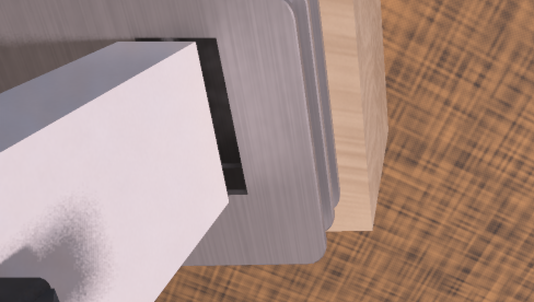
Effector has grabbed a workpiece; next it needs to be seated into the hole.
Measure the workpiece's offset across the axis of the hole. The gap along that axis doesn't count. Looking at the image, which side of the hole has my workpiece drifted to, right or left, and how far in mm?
Left, 2.6 mm
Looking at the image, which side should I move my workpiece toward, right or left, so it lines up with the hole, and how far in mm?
Right, 2.6 mm
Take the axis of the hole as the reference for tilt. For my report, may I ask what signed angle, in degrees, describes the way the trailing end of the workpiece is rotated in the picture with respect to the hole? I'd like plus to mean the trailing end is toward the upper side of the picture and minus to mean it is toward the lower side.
+3°
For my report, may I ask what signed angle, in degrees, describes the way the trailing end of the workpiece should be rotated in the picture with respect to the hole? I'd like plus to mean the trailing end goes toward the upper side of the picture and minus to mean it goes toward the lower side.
-3°
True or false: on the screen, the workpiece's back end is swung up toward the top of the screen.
True
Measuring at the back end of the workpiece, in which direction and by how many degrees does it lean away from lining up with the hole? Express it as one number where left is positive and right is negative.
+2°
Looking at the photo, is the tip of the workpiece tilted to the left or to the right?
To the right.
